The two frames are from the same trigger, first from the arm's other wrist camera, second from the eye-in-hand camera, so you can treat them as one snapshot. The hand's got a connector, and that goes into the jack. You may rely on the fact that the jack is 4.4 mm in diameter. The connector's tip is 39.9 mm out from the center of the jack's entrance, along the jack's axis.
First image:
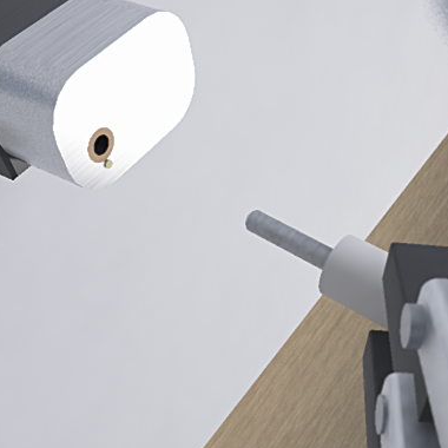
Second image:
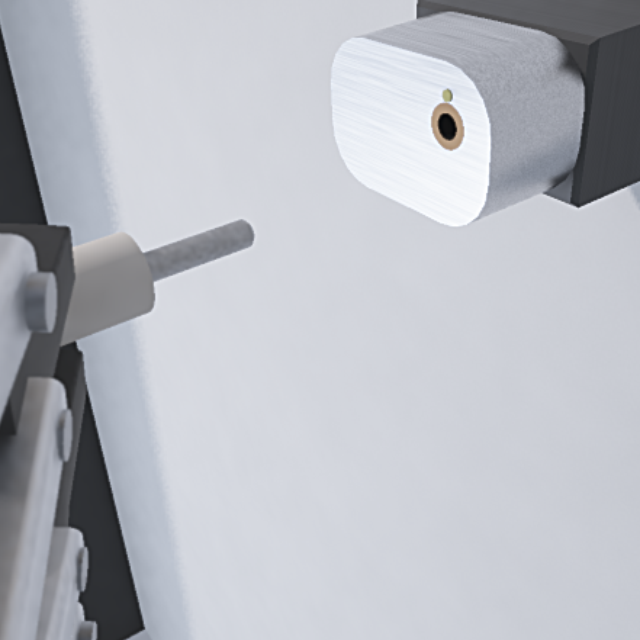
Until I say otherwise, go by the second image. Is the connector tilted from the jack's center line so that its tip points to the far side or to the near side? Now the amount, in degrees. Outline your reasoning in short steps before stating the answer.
If it were straight, the connector would be seen about 65° from end-on
It's seen about 60° from end-on
Its tail end leans 65 - 60 = 5° to the near side, so its tip points to the far side
Answer: 5° to the far side
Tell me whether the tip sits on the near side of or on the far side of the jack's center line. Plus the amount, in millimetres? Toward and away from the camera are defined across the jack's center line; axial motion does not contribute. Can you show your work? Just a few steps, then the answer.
The second image: tip at (248, 232), jack at (447, 126)
The first image: tip at (250, 218), jack at (101, 144)
Let g be the gap along the axis, d the offset away from the second image's camera, and s the offset downward in the second image
s ≈ 4.4 mm
In the second image it looks 28.9 mm out along the axis: 0.78 g + 0.63 d - 0.01 s = 28.9
In the first image it looks 2.4 mm across the axis (down is positive): -0.99 d - 0.16 s = 2.4
Solving: g = 39.6 mm, d = -3.1 mm
Answer: 3.1 mm to the near side
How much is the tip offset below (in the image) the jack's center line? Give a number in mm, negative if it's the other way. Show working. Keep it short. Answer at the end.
Tip at (248, 232), jack at (447, 126)
Gap along the axis ≈ 39.9 mm
Pushed straight in, it lands at (468, 149)
Its miss has a component of 28.5 px toward the bottom of the picture
Scale that way ≈ 6.5 px/mm
Offset = 28.5 / 6.5 = 4.4 mm
Answer: 4.4
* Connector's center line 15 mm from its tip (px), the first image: (321, 256)
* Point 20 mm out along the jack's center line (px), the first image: (179, 176)
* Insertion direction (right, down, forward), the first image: [-0.86, -0.36, 0.37]
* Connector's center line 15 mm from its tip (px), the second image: (153, 265)
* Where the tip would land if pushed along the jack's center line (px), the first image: (81, 150)
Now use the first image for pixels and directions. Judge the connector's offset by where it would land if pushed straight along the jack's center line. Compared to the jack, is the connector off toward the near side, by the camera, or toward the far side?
Toward the near side, 4.8 mm.
